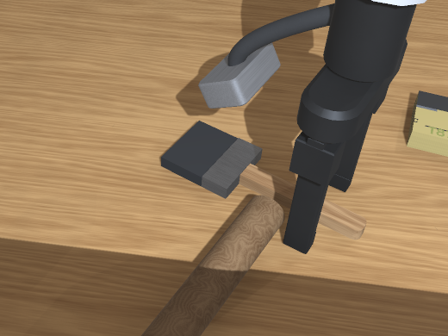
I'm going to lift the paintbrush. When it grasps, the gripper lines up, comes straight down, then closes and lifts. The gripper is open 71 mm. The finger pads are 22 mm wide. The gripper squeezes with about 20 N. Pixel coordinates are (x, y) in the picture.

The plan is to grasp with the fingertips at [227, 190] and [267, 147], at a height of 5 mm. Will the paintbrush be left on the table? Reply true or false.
true
